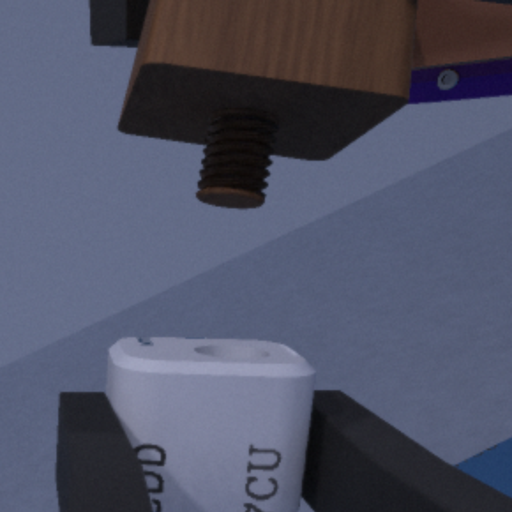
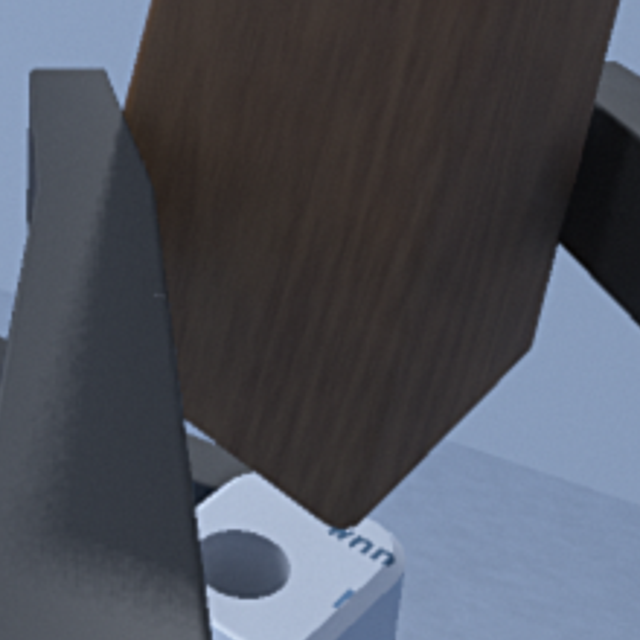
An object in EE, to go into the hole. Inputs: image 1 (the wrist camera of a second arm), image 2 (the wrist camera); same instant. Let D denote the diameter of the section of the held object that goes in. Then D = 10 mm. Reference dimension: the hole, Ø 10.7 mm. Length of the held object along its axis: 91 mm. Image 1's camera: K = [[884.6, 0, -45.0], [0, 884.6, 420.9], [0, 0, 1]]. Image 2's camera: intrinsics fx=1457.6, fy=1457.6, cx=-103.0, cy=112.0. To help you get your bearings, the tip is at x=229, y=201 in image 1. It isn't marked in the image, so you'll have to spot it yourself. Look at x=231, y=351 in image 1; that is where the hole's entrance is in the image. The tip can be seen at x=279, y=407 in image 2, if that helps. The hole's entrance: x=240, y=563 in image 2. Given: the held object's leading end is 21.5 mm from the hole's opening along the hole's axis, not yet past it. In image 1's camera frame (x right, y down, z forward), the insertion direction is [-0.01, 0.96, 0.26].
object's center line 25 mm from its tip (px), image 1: x=261, y=25
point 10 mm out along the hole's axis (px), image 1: x=238, y=283
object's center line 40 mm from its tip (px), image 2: x=354, y=114
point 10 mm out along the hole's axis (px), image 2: x=245, y=493
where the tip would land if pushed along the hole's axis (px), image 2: x=266, y=564
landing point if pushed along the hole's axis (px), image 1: x=215, y=348

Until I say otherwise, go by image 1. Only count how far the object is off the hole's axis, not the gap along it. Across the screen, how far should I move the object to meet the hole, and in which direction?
2 mm to the right

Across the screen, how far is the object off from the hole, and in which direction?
2 mm to the left

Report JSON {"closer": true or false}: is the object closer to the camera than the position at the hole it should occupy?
{"closer": false}

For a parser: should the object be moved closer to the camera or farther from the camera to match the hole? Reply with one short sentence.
It should be moved closer to the camera.

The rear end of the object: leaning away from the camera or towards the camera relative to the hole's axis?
away

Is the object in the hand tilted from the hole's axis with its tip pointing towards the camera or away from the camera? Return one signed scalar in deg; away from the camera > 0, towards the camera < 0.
-13

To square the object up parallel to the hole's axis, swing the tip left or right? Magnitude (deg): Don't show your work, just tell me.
right, 5 degrees

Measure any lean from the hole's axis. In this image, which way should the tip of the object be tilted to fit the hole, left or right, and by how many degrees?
Right, 5 degrees

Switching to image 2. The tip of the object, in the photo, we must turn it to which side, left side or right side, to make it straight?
right

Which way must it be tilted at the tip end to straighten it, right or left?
right
